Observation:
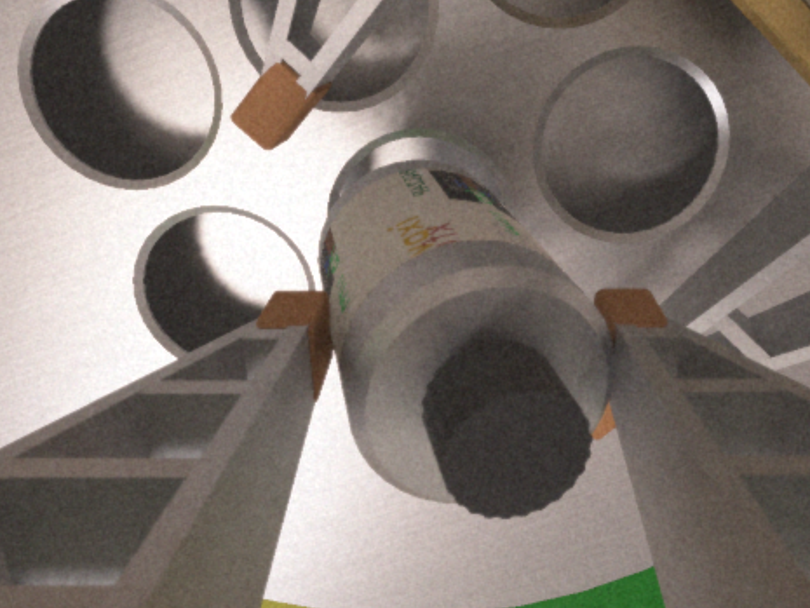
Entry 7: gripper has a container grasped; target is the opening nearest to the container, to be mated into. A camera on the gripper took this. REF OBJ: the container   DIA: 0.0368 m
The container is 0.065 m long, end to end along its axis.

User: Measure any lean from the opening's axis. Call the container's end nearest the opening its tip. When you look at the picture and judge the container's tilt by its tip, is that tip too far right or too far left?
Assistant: The tip is too far left.

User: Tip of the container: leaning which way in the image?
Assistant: Left

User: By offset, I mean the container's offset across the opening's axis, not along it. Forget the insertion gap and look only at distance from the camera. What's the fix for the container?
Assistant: Move it away from the camera.

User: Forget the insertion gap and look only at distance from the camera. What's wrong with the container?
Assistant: Too close to the camera.

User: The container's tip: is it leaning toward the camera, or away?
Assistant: toward

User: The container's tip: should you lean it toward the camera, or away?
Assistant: away
